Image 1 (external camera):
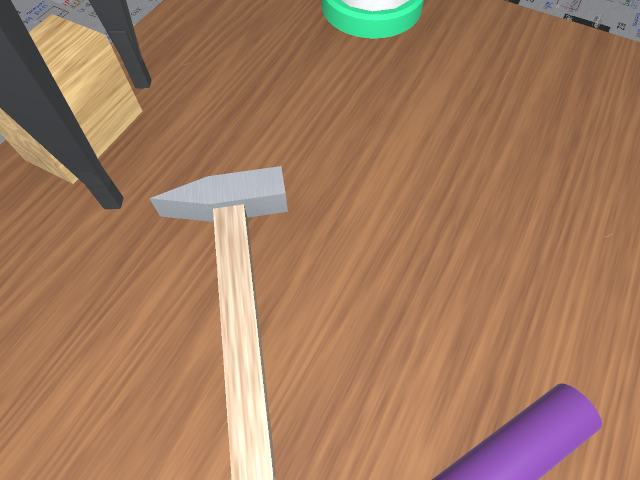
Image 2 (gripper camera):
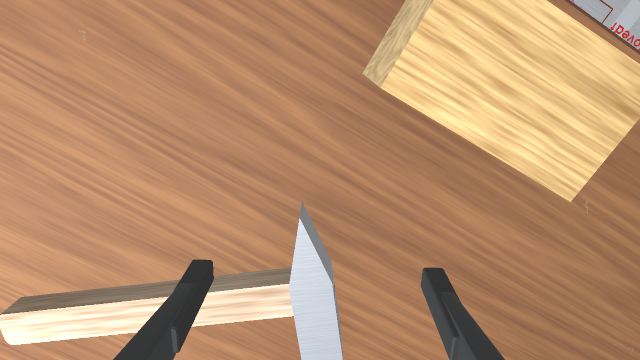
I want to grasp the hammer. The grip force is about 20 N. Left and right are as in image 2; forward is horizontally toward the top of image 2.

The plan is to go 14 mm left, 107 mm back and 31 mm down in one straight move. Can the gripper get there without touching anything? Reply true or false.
true
